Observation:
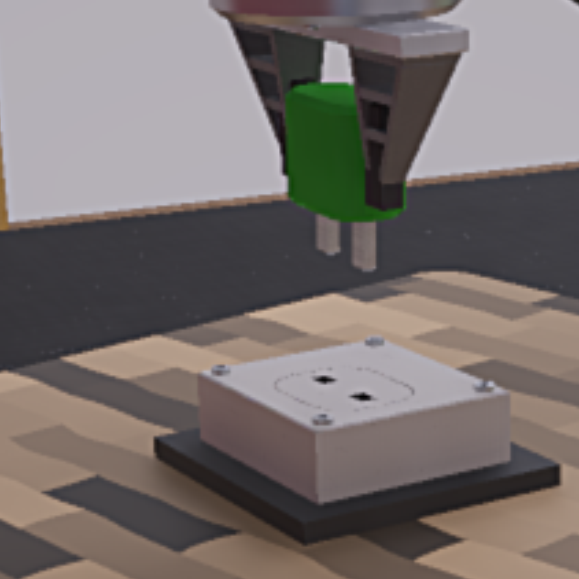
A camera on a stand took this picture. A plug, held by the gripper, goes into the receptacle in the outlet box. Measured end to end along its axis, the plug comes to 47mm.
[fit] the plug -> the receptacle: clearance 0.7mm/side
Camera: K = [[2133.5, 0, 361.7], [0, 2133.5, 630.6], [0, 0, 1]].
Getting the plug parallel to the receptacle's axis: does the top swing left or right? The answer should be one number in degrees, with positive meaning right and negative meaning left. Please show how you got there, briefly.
Bottom at (346, 259)
30 mm back along its center line: (345, 155)
If it were straight, that would be at (343, 155)
The difference has a component of 1.9 px right
At about 3.52 px/mm, that's 1.9 / 3.52 = 0.5 mm
Its top leans asin(0.5 / 30) = 1° that way, so its bottom points left
Answer: -1
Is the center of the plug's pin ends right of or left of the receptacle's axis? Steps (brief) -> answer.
Bottom at (346, 259), receptacle at (343, 388)
Gap along the axis ≈ 39.5 mm
Pushed straight in, it lands at (349, 391)
Its miss has a component of 6.4 px right
Scale that way ≈ 3.36 px/mm
Offset = 6.4 / 3.36 = 1.9 mm
Answer: Right
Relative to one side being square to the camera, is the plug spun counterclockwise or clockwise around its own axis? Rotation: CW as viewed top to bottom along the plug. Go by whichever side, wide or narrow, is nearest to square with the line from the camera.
Counterclockwise
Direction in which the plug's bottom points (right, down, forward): [0.00, 0.91, 0.41]
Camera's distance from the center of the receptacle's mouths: 64.0 cm
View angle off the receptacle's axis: 73 deg
